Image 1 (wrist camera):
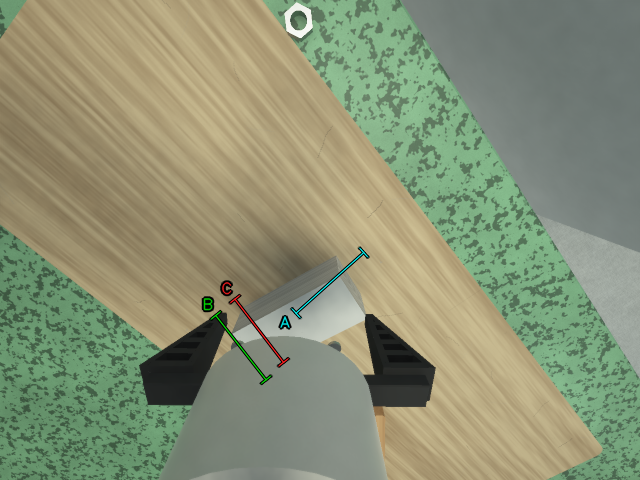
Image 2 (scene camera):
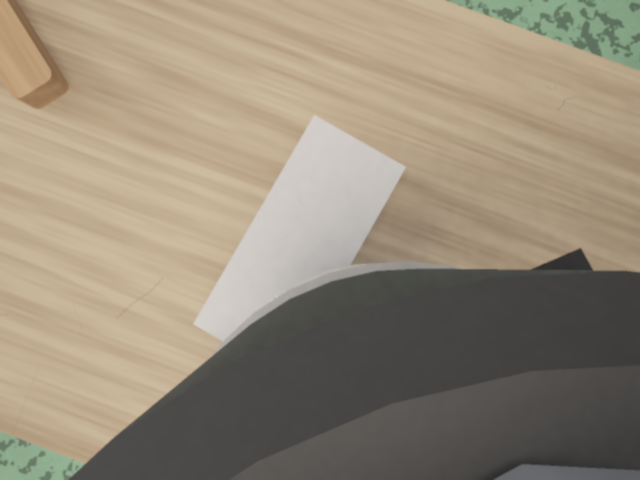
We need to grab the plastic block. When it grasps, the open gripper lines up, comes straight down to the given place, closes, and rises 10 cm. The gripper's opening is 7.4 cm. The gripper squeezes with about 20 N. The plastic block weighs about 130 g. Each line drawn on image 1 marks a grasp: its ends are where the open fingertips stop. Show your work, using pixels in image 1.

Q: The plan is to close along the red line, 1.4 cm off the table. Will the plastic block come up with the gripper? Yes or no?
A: Open fingertips: (234, 299) and (283, 362)
Way in: clear.
The fingers overlap it by 2.3 cm from their tips.
Width at the pads: 4.1 cm
Once gripped, the pads press on it head-on.
Weight: about 130 g
Center of mass: (299, 312), 4.1 cm horizontally from the middle of where it's gripped
The pads can hold that.
Answer: Yes
